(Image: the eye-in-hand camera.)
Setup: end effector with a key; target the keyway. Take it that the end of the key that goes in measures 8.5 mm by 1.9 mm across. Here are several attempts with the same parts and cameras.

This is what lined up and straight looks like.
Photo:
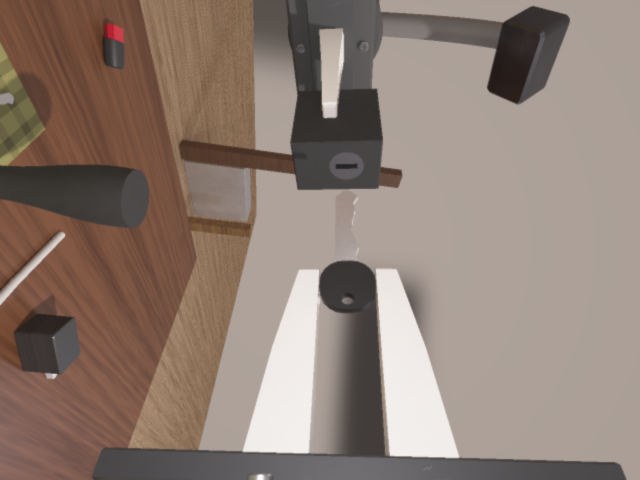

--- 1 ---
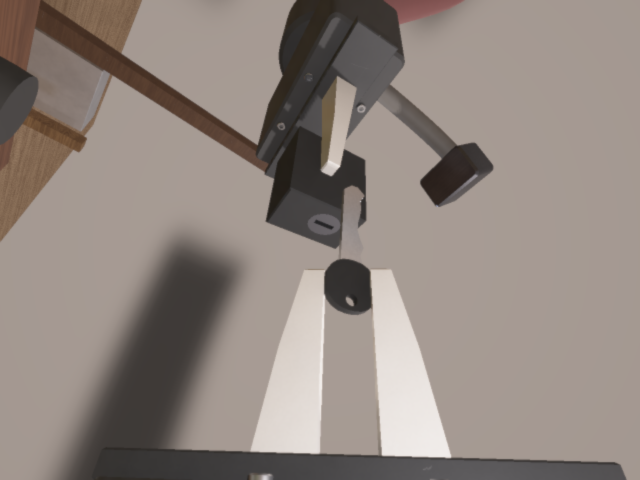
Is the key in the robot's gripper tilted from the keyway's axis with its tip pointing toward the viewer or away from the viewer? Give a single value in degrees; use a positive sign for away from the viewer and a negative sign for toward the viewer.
-1
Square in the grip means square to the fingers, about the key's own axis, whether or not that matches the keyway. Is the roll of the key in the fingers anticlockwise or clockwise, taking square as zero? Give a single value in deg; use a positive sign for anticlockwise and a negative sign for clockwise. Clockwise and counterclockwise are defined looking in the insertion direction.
-26
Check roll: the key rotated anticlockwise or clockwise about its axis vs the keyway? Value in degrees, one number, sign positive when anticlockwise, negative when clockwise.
8
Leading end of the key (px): (353, 188)

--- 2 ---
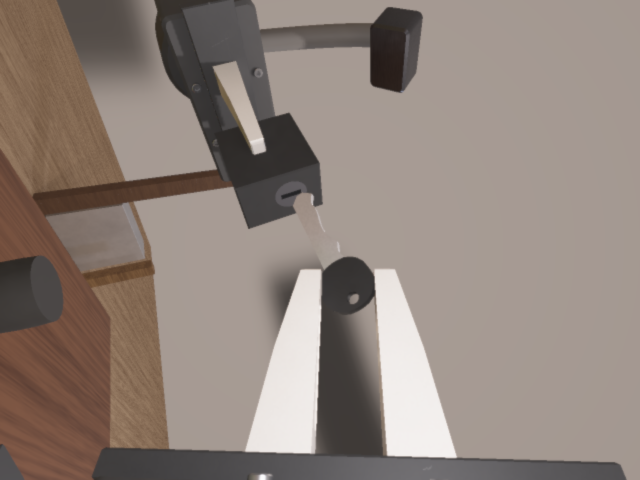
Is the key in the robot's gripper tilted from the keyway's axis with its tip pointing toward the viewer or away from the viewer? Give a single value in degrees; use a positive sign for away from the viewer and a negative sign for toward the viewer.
-1
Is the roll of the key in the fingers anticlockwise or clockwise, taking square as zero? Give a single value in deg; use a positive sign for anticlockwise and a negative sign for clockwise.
22
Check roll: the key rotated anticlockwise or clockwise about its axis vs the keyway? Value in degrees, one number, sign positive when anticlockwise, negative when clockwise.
23
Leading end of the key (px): (300, 195)

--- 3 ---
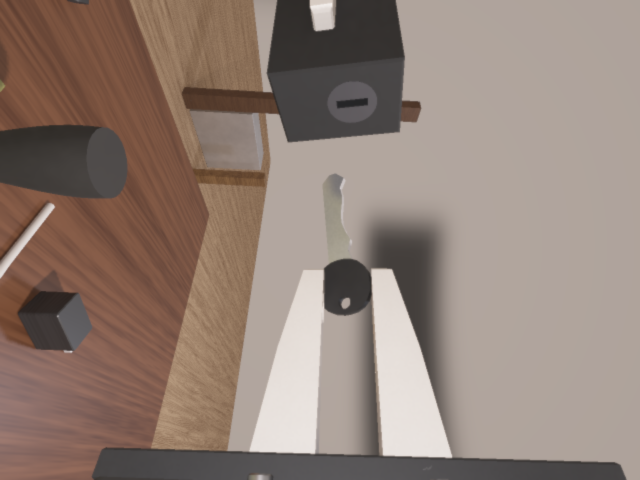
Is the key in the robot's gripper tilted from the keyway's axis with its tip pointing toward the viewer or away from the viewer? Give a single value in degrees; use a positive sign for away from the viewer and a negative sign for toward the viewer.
-6
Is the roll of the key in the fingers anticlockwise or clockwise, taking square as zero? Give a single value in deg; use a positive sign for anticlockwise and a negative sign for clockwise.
20
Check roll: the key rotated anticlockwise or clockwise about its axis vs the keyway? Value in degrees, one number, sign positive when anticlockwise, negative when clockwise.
16
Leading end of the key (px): (333, 175)

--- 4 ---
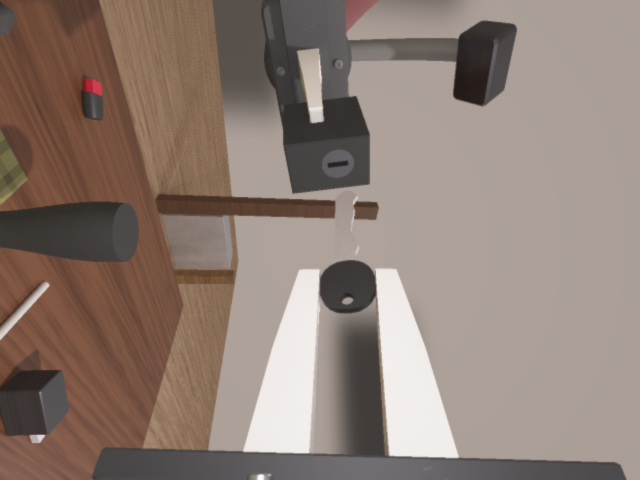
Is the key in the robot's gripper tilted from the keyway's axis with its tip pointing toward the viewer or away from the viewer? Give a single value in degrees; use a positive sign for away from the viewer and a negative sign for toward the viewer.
-5
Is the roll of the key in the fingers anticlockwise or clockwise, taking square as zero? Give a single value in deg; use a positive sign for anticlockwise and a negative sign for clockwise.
8
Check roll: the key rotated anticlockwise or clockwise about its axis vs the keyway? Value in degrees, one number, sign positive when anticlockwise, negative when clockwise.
6
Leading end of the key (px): (346, 192)

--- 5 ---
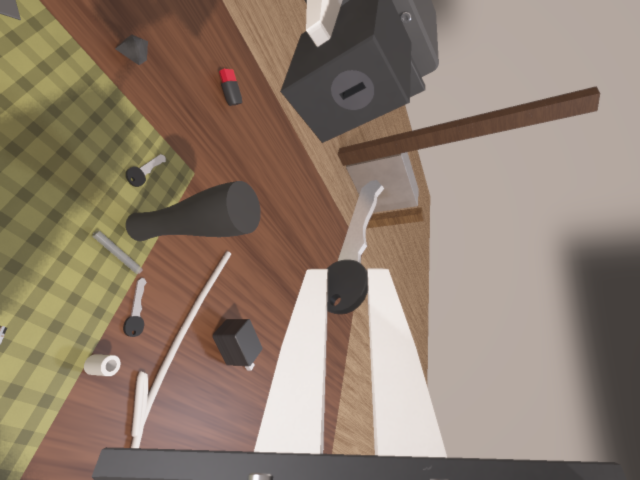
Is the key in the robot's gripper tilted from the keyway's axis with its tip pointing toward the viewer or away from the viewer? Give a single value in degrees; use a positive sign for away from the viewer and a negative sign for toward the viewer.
-7
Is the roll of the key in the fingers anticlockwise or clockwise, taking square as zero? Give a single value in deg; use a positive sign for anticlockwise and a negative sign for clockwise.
31
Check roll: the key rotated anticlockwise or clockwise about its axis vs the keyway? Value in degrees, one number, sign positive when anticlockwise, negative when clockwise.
-2
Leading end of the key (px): (374, 182)

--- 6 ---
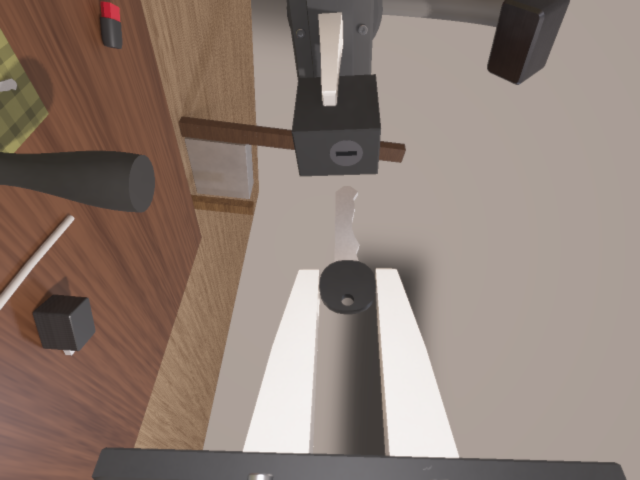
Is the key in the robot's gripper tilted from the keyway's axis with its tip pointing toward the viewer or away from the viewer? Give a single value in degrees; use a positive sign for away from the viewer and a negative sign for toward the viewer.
0
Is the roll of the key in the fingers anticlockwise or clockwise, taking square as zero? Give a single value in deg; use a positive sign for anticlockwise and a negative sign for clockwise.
0
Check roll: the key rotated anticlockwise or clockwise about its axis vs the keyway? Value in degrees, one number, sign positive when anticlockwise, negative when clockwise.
-1
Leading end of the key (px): (346, 187)

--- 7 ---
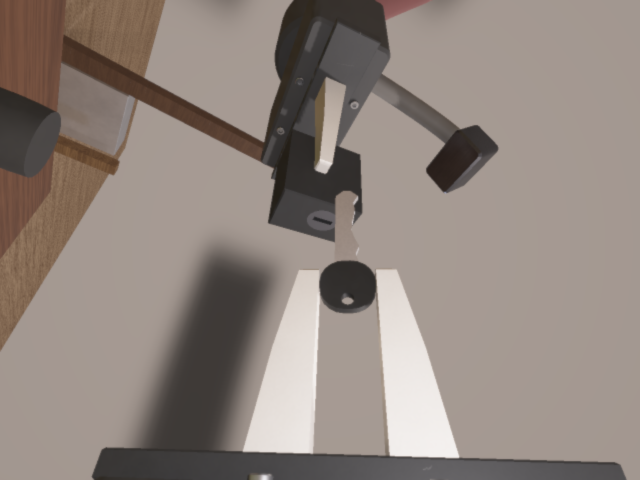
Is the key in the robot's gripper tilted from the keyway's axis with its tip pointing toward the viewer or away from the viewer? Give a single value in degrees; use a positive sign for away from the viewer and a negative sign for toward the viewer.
3
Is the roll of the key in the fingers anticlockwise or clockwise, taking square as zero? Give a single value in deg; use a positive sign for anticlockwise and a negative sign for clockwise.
0
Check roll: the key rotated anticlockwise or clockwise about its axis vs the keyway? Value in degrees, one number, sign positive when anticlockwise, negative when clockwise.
27
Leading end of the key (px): (346, 192)
